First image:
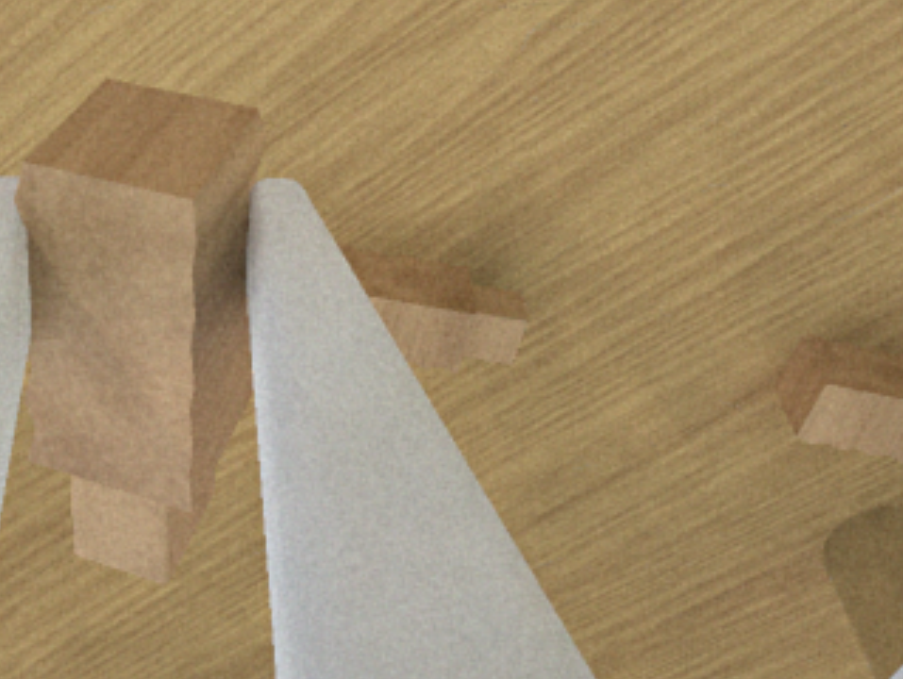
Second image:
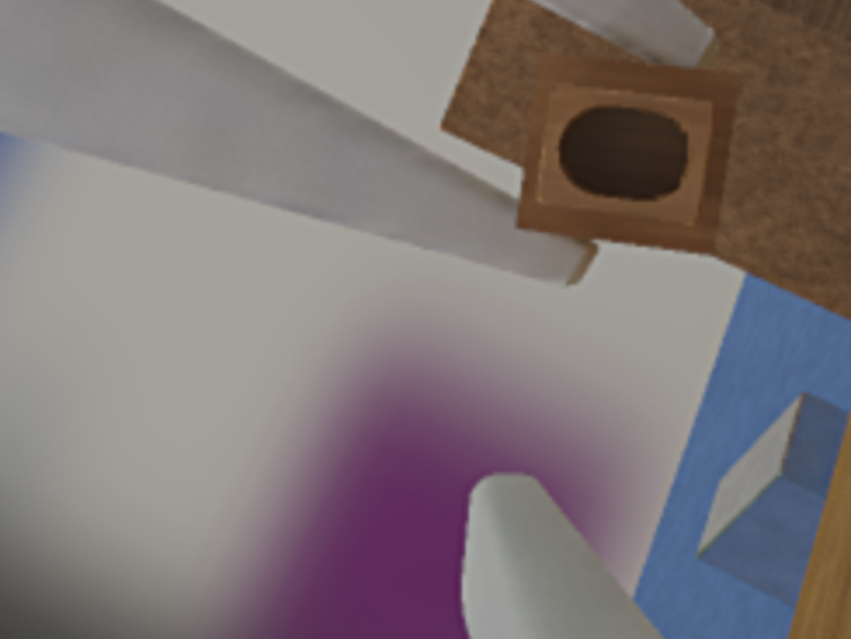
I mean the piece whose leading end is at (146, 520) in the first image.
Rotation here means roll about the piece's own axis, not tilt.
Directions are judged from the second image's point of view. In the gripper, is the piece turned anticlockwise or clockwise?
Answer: anticlockwise
